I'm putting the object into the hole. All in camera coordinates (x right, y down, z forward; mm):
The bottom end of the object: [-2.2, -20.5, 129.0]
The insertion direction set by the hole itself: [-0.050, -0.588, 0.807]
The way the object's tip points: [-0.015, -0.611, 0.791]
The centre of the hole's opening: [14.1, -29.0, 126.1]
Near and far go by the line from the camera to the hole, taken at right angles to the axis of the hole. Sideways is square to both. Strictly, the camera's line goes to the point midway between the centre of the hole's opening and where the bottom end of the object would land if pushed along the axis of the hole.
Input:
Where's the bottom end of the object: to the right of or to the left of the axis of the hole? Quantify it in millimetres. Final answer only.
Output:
Left, 17.8 mm
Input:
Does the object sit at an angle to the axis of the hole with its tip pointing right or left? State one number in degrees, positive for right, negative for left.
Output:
2
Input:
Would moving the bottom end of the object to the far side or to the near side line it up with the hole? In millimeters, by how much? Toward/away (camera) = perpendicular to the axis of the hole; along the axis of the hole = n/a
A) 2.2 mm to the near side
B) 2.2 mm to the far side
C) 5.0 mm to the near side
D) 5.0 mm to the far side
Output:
C
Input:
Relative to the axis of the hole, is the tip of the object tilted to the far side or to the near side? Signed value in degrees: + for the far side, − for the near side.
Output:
-1
